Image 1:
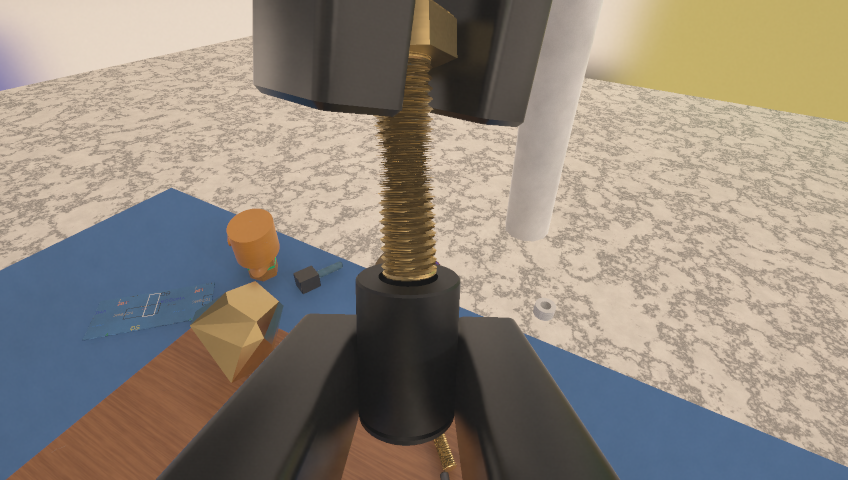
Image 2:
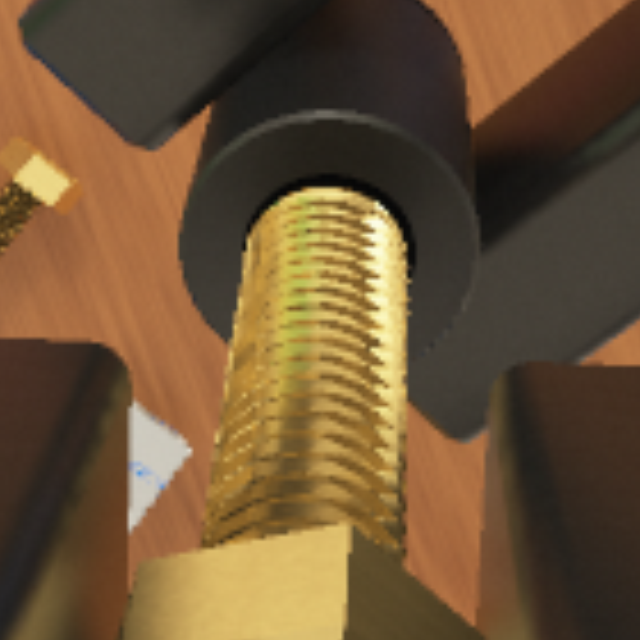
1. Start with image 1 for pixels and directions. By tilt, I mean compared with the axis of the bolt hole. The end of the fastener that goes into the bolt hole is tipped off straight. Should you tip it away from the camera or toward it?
away
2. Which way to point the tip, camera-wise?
Away from the camera.
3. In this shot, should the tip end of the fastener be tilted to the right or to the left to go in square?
It should be tilted to the left.
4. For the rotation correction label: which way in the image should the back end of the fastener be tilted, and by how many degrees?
Right, 3°
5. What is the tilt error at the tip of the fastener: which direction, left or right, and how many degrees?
Right, 3°
